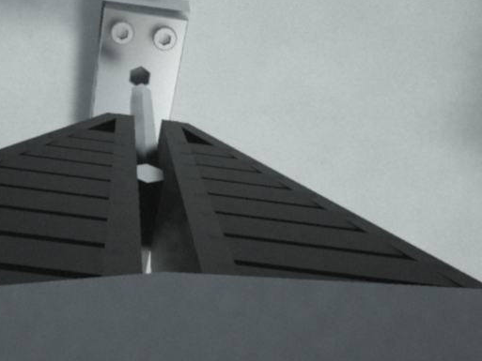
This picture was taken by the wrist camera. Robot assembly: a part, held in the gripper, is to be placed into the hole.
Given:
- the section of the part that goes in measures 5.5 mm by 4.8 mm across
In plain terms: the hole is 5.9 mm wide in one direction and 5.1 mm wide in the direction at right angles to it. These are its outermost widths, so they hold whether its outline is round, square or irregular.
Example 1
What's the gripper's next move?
It's lined up and straight, so guide it straight in.

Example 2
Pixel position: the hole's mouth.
(139, 77)

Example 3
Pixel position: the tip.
(140, 93)

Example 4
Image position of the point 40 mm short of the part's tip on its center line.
(143, 173)

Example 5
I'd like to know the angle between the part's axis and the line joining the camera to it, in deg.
18.5°

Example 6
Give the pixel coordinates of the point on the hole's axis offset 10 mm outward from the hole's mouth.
(140, 88)

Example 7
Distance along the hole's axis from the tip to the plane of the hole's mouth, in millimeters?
14.4 mm

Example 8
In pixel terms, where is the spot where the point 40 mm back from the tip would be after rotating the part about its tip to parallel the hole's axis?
(143, 173)

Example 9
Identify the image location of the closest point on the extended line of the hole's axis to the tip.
(140, 94)

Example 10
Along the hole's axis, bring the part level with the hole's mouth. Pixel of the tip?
(139, 77)
